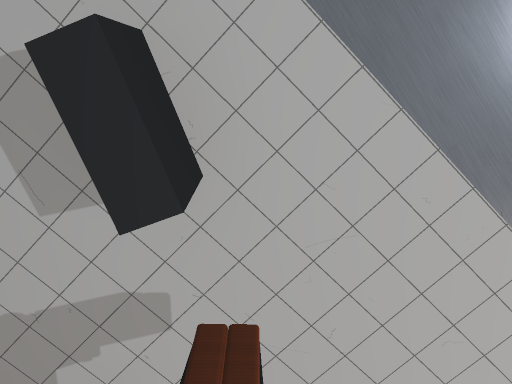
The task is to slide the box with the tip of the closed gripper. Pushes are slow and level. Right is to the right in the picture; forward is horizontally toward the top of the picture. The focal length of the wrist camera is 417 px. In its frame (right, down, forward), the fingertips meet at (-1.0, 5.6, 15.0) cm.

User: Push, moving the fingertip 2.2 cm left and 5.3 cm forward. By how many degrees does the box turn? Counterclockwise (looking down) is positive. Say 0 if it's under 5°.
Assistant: 0

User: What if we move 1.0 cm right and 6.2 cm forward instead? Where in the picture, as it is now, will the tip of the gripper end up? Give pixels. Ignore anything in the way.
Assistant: (255, 180)
